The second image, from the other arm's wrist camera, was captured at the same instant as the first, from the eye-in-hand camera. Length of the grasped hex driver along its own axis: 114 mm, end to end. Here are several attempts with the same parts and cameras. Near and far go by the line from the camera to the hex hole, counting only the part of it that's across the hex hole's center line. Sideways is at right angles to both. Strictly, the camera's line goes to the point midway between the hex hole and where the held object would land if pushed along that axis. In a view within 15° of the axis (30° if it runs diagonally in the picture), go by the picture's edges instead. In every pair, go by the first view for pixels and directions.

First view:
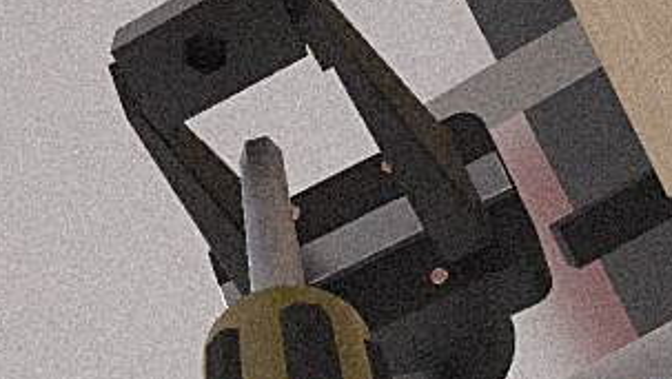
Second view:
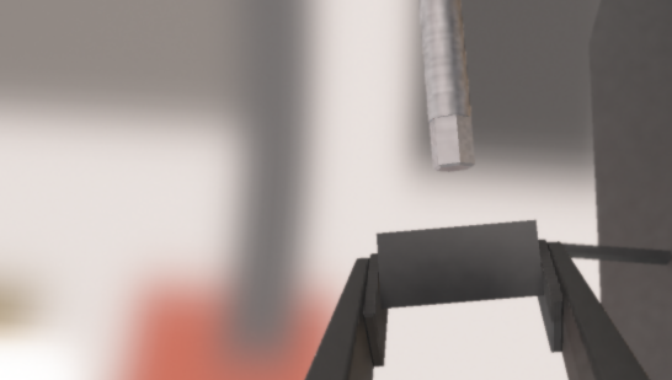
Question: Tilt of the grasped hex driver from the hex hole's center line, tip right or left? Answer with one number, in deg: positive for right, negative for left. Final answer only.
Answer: -1
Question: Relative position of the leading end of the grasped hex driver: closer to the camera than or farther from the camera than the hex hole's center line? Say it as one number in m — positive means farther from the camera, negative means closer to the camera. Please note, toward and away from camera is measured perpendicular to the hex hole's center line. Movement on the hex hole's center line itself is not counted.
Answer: +0.0173
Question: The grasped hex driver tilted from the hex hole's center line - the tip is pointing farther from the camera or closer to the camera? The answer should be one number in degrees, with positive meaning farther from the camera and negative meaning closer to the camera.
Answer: -2
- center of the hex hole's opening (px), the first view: [206, 54]
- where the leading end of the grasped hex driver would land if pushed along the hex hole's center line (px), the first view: [258, 135]
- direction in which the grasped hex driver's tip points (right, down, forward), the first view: [-0.06, -0.57, 0.82]

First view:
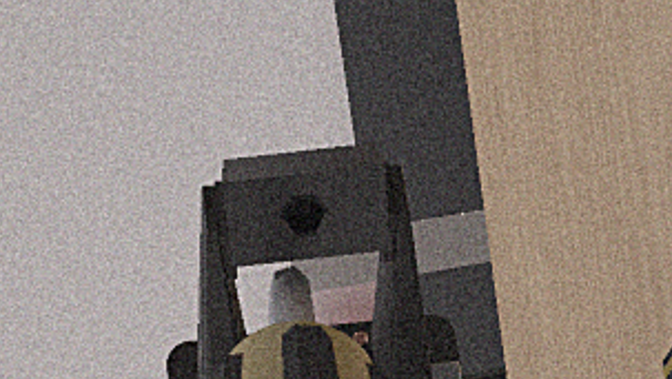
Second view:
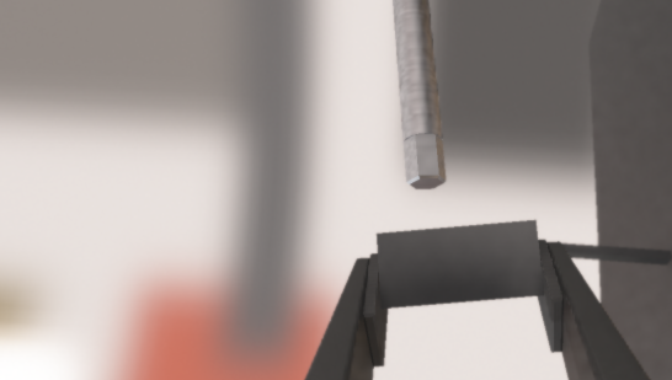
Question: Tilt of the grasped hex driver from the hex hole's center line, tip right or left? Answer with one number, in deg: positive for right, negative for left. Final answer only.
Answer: 0
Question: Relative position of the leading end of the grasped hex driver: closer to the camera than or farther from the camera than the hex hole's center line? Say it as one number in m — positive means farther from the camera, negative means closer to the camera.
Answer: +0.0110
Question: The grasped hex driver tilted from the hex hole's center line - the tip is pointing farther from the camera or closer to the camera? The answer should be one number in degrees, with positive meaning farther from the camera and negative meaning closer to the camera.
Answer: +10
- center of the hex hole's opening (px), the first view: [304, 216]
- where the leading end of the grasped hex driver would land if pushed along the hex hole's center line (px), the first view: [287, 267]
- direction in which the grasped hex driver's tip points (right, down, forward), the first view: [0.00, -0.32, 0.95]

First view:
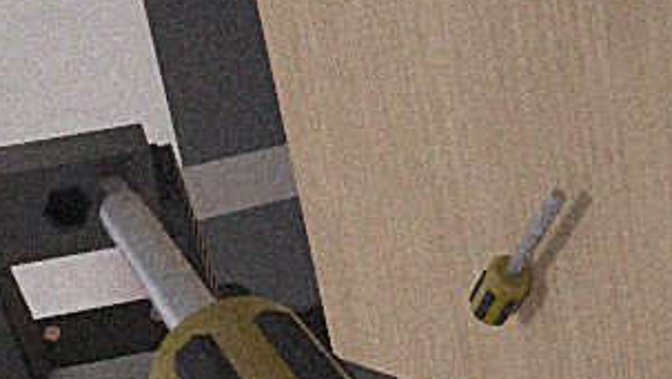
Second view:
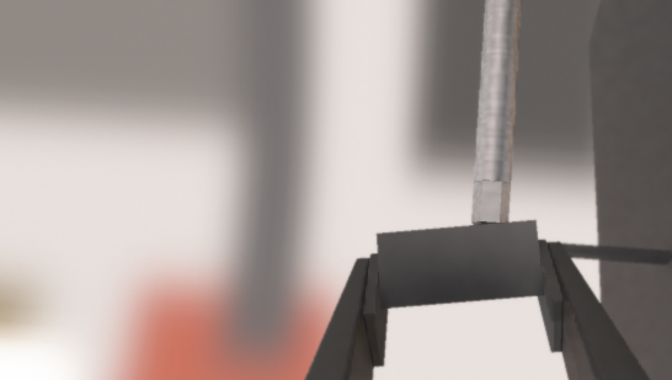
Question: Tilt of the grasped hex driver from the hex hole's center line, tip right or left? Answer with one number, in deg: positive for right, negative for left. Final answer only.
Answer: -9
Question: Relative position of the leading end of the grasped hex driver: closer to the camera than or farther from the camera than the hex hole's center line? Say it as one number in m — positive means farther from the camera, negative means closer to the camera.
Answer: -0.0022
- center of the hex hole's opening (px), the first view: [69, 209]
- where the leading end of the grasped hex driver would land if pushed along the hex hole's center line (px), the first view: [110, 192]
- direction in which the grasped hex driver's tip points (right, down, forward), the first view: [-0.35, -0.49, 0.80]

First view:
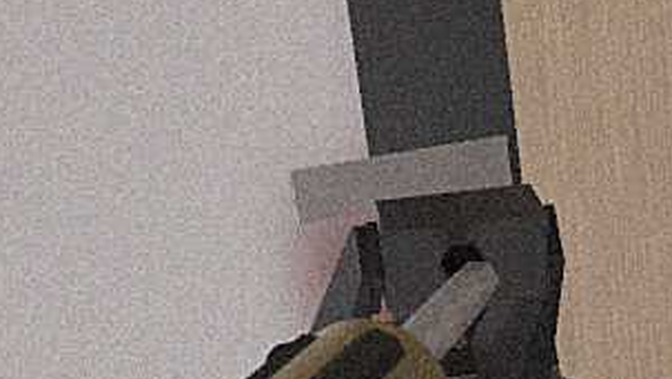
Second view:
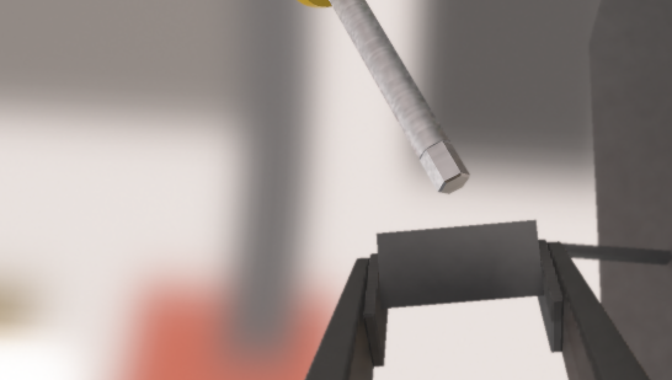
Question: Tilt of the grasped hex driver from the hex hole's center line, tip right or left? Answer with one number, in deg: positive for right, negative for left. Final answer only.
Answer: +17
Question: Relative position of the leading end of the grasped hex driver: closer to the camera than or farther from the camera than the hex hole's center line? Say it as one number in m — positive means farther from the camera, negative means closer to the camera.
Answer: -0.0011
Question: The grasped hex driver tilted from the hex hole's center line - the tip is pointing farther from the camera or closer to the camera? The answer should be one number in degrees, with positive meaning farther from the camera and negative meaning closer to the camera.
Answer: +22
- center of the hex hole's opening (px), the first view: [463, 263]
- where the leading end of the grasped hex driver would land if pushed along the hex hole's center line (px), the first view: [468, 255]
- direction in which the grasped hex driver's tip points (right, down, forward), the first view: [0.38, -0.33, 0.87]

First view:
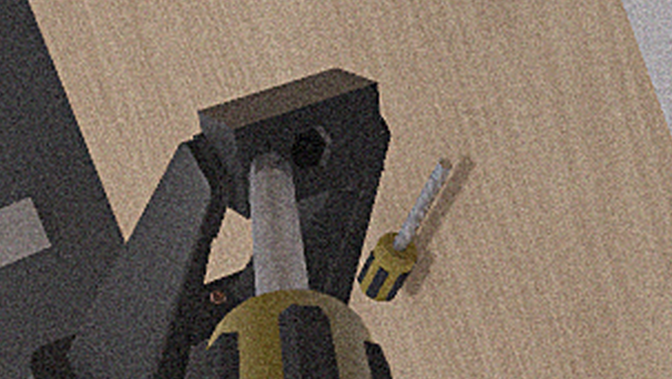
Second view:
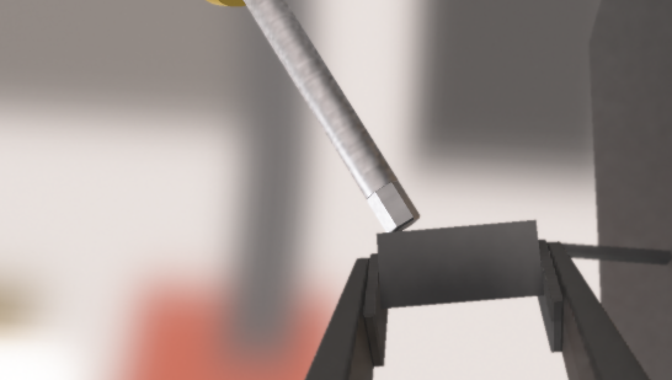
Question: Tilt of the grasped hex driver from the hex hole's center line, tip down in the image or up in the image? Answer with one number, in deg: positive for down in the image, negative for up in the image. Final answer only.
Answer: -17
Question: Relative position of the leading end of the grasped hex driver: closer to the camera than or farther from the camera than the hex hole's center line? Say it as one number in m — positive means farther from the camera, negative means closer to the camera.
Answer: -0.0082
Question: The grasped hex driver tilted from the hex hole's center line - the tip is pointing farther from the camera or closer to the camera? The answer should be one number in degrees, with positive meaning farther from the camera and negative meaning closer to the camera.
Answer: +22
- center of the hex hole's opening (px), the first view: [310, 150]
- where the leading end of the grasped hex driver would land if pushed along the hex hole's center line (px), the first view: [264, 167]
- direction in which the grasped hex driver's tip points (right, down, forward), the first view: [-0.04, -0.55, 0.84]
